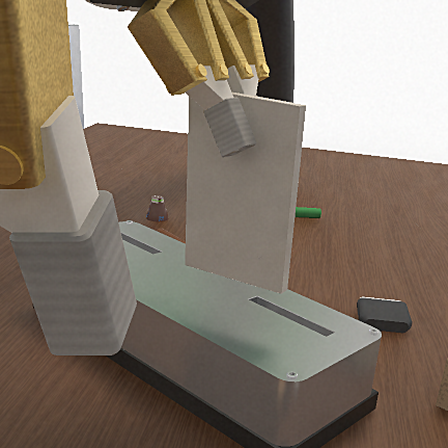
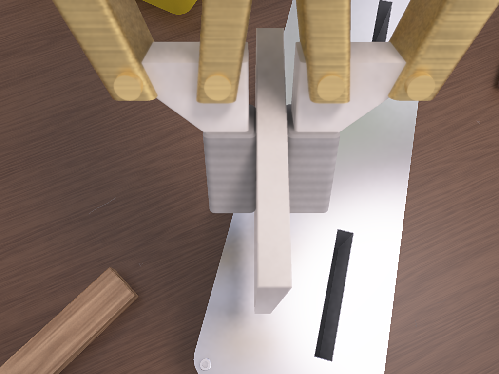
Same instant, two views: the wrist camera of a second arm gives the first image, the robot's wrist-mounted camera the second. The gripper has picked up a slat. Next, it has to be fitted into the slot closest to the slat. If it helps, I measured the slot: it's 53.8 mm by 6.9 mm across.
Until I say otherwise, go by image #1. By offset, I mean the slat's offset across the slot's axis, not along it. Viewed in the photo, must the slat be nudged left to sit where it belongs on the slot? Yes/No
No
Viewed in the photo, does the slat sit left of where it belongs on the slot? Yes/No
Yes
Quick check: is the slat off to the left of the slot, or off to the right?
It's off to the left.
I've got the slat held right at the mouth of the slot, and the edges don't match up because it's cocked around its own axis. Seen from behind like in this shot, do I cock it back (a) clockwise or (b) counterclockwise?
a
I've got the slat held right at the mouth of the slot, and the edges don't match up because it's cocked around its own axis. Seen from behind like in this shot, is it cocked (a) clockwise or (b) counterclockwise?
b
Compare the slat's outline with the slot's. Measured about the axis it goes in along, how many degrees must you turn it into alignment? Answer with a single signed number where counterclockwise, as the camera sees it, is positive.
-14 degrees
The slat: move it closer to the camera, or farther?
Farther
